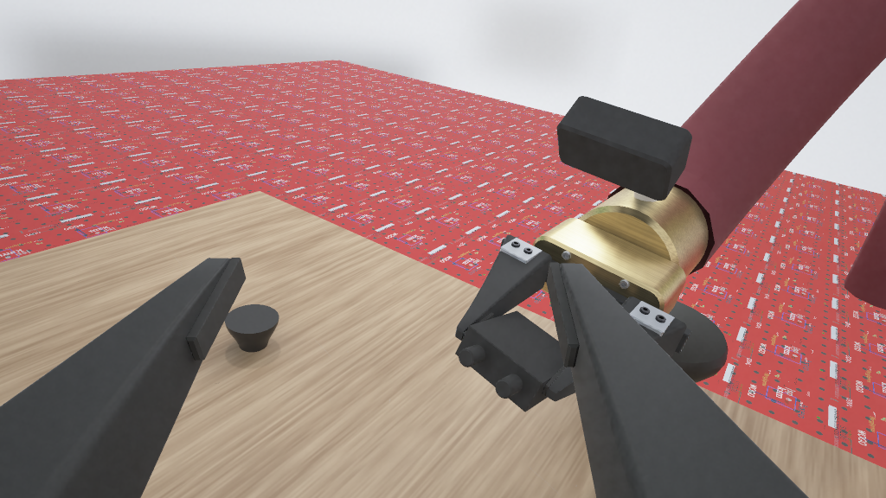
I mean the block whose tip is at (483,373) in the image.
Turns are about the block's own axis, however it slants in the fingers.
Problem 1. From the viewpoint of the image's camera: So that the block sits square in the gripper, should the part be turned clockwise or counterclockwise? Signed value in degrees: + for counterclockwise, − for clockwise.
+6
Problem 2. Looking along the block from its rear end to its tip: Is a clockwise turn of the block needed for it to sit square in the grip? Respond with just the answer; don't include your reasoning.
Yes
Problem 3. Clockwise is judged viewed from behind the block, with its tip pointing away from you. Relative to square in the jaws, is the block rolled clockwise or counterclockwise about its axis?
Counterclockwise
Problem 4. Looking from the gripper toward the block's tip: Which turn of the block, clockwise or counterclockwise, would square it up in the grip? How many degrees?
Clockwise, 6°
